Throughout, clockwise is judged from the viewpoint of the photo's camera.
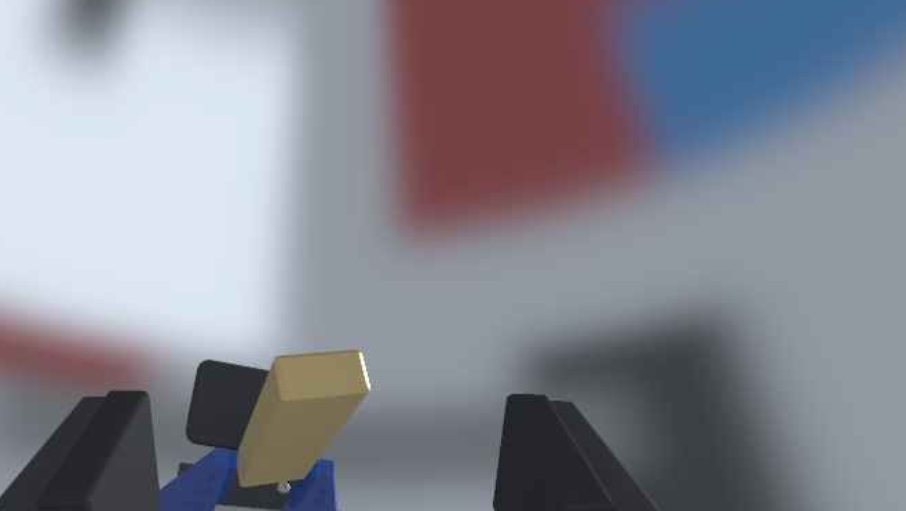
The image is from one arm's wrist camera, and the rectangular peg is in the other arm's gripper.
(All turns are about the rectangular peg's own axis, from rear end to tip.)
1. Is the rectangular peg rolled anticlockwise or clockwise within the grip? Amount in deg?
14 degrees anticlockwise
